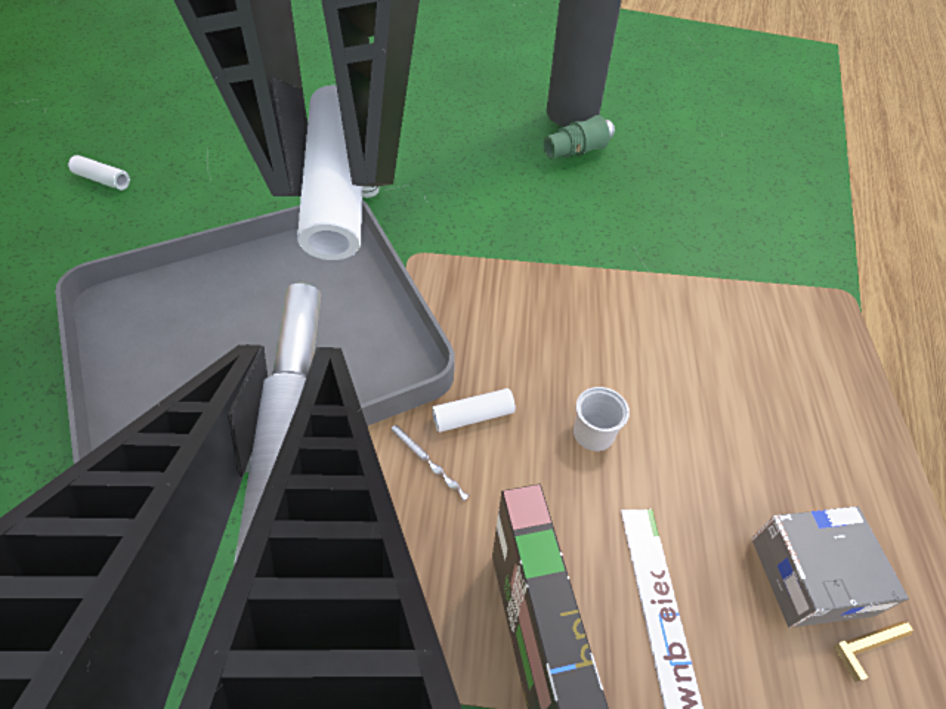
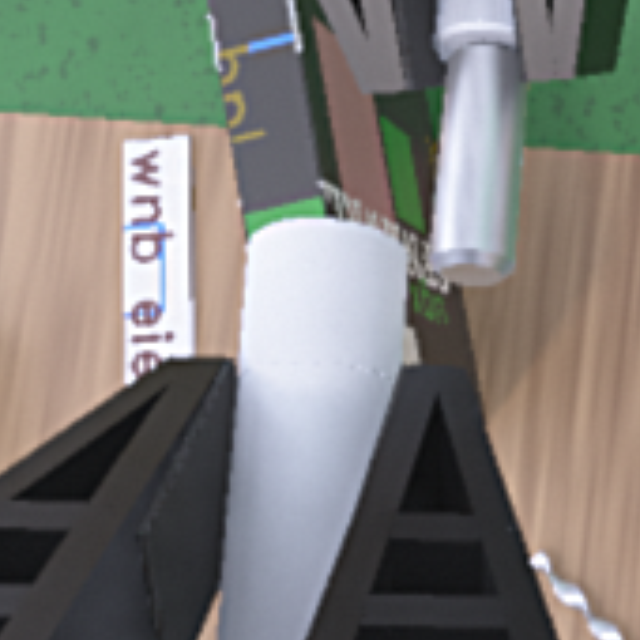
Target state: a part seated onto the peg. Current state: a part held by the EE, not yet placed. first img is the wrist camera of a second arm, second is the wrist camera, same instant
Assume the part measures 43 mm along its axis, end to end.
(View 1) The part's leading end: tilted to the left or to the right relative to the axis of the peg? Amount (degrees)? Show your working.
Leading end at x=329, y=243
30 mm back along its center line: x=335, y=145
If it were straight, that would be at x=341, y=145
The difference has a component of 6.3 px to the left
At about 4.15 px/mm, that's 6.3 / 4.15 = 1.5 mm
Its tail end leans asin(1.5 / 30) = 3° that way, so its leading end points to the right
Answer: Right, 3 deg
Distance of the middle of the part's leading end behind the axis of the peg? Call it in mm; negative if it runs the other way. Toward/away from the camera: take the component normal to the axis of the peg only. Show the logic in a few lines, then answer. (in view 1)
View 1: leading end at x=329, y=243, peg at x=304, y=289
View 2: leading end at x=329, y=249, peg at x=471, y=275
Let g be the gap along the axis, d the offset away from view 1's camera, and s the offset to the right in view 1
s ≈ 4.3 mm
In view 1 it looks 11.3 mm out along the axis: 0.85 g - 0.52 d + 0.01 s = 11.3
In view 2 it looks -1.2 mm out along the axis: 0.93 g + 0.3 d + 0.21 s = -1.2
Solving: g = 3.1 mm, d = -16.6 mm
Answer: -16.6
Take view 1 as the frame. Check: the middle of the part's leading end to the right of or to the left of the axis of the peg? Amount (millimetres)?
Right, 4.3 mm
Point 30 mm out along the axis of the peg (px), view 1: x=317, y=194
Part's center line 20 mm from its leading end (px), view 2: x=315, y=456
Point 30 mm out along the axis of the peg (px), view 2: x=446, y=566
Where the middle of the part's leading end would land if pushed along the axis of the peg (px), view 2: x=333, y=218
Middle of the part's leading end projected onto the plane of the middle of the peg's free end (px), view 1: x=327, y=254
